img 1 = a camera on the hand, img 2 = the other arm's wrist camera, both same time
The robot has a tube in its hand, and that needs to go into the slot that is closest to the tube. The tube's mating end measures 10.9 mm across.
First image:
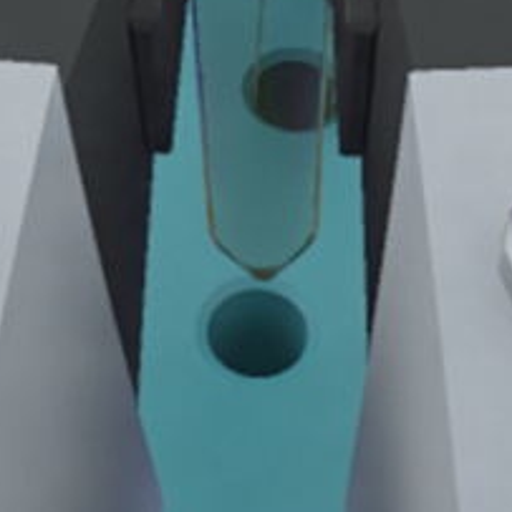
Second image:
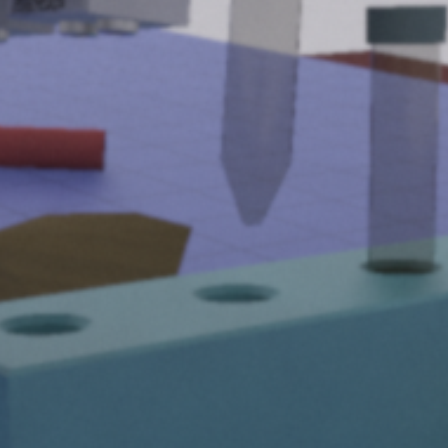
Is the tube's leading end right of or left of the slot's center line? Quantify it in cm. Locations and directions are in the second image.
right, 0.2 cm
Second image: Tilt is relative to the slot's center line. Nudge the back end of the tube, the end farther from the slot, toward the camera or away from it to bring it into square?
Toward the camera
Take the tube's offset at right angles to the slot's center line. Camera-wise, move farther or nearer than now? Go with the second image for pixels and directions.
Nearer
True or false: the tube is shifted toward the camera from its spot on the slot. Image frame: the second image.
False
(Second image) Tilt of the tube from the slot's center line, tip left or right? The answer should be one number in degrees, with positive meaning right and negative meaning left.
-3.9
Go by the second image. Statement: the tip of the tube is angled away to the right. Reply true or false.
false
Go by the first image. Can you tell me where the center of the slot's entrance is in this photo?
(258, 329)
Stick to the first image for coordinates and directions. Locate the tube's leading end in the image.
(264, 271)
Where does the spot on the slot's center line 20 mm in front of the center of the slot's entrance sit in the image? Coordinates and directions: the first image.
(265, 263)
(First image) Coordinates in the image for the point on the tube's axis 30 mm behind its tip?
(261, 92)
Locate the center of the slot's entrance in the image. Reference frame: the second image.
(236, 293)
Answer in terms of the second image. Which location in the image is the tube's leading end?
(251, 224)
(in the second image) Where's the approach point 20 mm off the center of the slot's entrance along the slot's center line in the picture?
(235, 165)
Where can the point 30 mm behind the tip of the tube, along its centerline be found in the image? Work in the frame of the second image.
(264, 29)
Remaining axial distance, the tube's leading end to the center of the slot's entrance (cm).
1.0 cm
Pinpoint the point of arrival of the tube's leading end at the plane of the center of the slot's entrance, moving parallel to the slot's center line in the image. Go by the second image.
(251, 290)
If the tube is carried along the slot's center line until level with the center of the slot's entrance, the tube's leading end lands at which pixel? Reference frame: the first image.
(260, 304)
